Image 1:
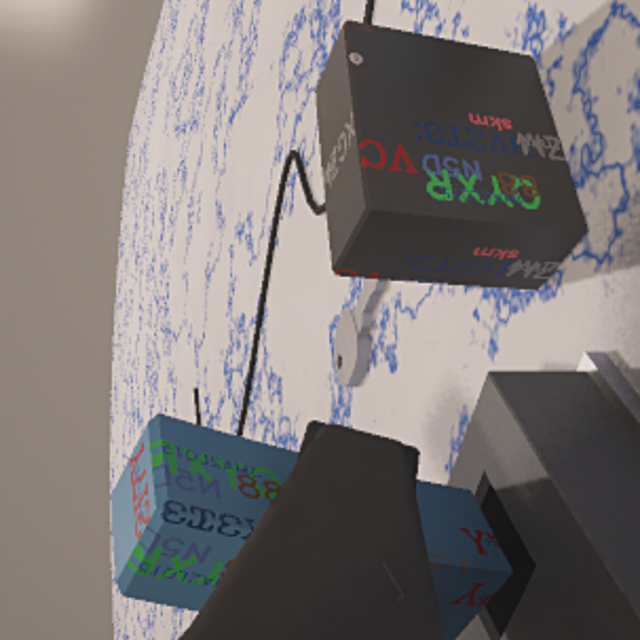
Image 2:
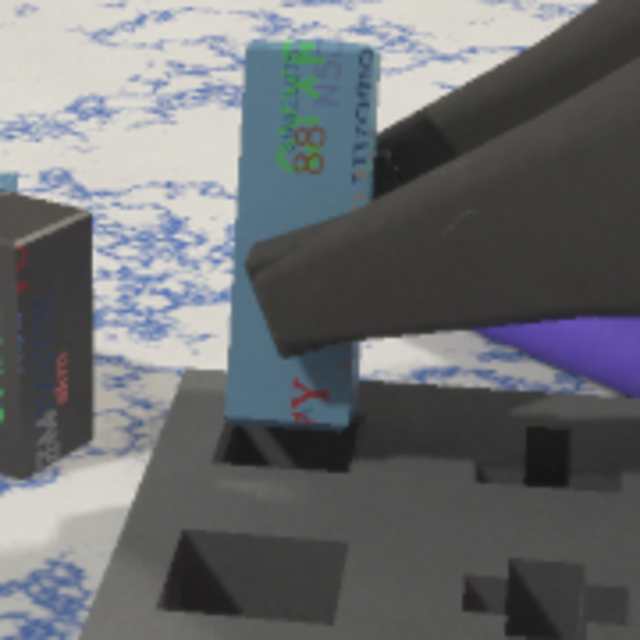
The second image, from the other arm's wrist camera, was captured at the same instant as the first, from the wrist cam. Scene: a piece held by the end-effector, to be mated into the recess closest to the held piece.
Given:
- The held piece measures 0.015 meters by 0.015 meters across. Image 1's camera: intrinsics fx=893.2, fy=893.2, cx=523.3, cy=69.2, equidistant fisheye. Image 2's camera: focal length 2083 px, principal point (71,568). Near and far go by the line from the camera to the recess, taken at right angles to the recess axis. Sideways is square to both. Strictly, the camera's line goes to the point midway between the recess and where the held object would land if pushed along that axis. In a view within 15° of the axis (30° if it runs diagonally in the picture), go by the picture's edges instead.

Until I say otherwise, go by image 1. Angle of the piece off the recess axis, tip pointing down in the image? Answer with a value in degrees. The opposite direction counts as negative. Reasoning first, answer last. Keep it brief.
Tip at (467,567)
30 mm back along its center line: (259,532)
If it were straight, that would be at (240,576)
The difference has a component of 43.3 px up in the image
At about 8.2 px/mm, that's 43.3 / 8.2 = 5.3 mm
Its tail end leans asin(5.3 / 30) = 10° that way, so its tip points down in the image
Answer: 10
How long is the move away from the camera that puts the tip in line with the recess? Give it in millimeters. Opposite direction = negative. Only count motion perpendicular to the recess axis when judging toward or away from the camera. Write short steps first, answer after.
Image 1: tip at (467,567), recess at (489,560)
Image 2: tip at (291,420), recess at (291,438)
Let g be the gap along the axis, d the offset away from image 1's camera, and s the offset downward in image 1
s ≈ 0.6 mm
In image 1 it looks 3.0 mm out along the axis: 0.9 g + 0.44 d = 3.0
In image 2 it looks 2.3 mm out along the axis: 0.91 g - 0.3 d - 0.3 s = 2.3
Solving: g = 3.0 mm, d = 0.7 mm
Answer: -0.7
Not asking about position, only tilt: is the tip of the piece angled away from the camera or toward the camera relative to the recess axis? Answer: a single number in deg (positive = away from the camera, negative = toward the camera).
13
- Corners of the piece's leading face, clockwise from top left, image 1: (475,500), (512,572), (459,633), (427,562)
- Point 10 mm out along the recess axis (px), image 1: (419,566)
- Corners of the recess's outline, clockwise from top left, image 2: (237,408), (359,417), (348,470), (220,460)
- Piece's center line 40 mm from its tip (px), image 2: (312,91)
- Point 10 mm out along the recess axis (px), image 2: (294,364)
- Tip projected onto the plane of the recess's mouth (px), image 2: (290,441)
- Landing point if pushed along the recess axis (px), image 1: (487,565)
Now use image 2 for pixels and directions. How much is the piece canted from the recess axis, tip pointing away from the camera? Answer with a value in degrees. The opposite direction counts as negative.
-16
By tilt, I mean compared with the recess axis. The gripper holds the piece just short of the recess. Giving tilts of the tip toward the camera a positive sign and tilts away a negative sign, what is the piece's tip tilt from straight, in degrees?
+16°
